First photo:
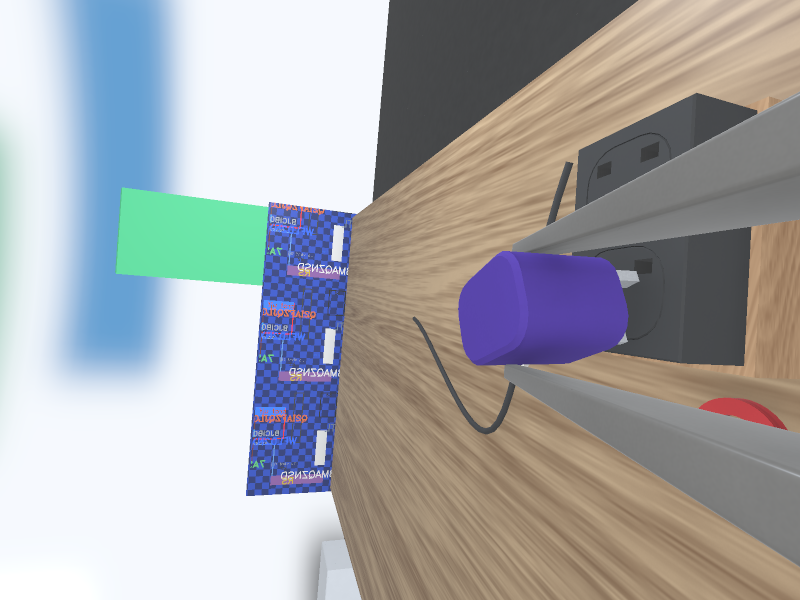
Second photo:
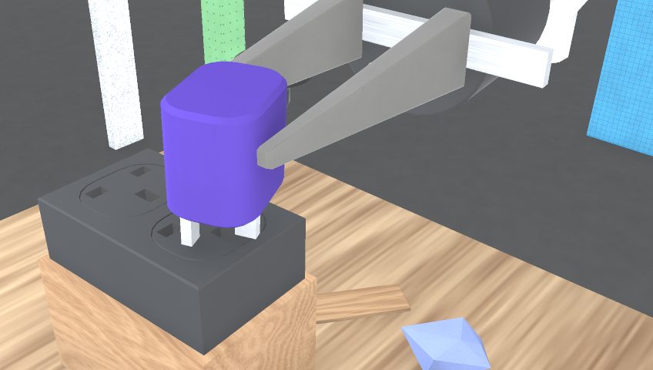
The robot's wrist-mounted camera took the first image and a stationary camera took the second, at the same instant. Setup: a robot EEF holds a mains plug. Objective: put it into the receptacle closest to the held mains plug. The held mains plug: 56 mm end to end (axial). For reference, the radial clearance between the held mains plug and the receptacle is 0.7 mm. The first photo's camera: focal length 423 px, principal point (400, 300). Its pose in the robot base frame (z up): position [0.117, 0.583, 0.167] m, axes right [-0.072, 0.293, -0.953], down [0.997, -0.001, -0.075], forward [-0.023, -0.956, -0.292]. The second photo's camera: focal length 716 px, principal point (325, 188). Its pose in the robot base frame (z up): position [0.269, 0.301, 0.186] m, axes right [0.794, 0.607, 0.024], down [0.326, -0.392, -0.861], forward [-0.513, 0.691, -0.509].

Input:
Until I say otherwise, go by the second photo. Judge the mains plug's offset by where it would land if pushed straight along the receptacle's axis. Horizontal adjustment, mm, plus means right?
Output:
-6.5 mm

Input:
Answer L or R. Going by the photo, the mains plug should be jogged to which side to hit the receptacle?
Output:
L

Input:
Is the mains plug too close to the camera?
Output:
Yes.

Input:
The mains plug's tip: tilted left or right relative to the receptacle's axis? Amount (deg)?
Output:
2° left

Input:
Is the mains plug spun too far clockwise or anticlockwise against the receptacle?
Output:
anticlockwise

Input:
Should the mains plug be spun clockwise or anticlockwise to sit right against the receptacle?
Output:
clockwise

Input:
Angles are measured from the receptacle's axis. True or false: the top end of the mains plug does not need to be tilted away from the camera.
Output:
False
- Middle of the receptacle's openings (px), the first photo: (617, 293)
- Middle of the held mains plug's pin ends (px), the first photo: (616, 314)
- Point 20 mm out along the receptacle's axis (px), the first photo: (574, 288)
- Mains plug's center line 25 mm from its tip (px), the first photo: (561, 312)
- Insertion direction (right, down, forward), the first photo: [0.95, 0.08, 0.29]
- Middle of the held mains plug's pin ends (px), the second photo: (228, 230)
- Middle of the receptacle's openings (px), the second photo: (209, 226)
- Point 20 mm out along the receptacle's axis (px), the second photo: (206, 179)
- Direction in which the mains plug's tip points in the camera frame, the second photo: [-0.06, 0.84, 0.53]
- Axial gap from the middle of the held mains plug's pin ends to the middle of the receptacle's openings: 1.0 mm
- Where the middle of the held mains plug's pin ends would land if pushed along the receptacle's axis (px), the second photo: (228, 232)
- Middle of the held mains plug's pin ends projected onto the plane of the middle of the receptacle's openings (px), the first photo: (618, 314)

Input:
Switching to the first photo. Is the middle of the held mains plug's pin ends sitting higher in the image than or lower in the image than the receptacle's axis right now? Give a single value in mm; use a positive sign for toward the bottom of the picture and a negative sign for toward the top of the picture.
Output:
8.0

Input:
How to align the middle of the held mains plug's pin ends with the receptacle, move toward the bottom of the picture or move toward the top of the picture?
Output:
Up

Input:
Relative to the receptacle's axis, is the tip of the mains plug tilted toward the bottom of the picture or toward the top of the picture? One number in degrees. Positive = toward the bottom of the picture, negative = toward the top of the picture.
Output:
-3

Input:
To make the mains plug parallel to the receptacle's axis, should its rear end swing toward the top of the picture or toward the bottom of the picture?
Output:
Up
